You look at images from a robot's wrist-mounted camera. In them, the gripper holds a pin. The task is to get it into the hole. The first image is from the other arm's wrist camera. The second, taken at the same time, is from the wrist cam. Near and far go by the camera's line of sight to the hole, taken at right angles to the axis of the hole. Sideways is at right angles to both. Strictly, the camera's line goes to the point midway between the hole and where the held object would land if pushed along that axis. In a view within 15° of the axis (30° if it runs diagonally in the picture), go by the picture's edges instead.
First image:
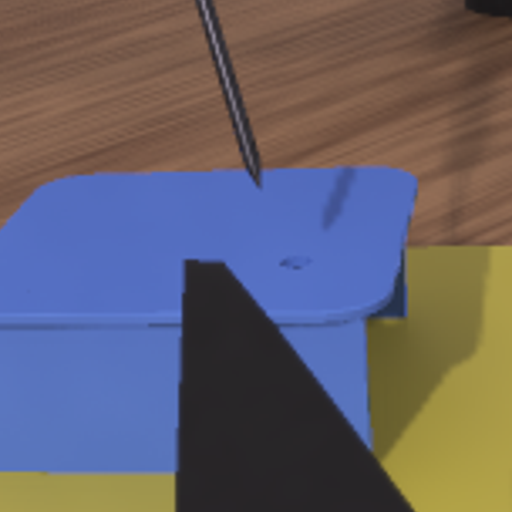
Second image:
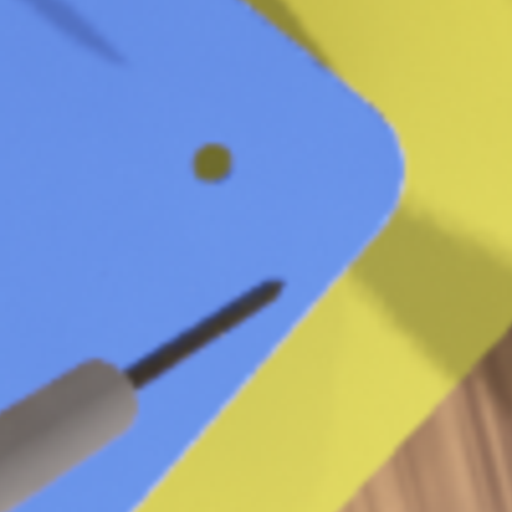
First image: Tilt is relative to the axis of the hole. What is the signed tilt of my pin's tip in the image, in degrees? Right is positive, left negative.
12.3°

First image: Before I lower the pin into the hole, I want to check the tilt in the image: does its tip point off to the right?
Yes

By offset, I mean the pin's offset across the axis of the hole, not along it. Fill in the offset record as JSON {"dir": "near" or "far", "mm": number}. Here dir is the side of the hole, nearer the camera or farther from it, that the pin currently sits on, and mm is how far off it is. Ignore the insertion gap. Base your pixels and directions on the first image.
{"dir": "near", "mm": 10}

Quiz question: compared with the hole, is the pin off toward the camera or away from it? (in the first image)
Toward it

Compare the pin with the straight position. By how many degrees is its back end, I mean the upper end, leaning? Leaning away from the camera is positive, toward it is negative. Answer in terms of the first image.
+28.9°

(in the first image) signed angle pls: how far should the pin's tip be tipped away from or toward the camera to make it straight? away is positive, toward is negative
+28.9°
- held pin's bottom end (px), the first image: (260, 189)
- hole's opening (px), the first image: (296, 261)
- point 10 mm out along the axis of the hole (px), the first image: (291, 200)
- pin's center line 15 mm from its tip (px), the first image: (231, 92)
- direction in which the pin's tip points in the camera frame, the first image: [0.28, 0.95, -0.12]
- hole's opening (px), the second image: (212, 164)
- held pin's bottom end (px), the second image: (284, 281)
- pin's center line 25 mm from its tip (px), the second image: (179, 348)
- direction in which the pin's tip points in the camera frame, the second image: [0.53, -0.40, 0.75]
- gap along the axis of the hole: 0.015 m
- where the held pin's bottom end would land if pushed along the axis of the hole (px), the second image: (268, 236)
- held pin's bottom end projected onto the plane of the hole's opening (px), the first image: (268, 287)

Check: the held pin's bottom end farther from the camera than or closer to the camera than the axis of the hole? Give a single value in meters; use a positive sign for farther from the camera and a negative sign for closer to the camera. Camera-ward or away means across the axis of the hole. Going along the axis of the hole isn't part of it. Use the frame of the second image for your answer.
0.010

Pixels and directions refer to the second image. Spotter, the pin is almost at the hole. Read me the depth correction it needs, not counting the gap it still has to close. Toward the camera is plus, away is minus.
+10 mm
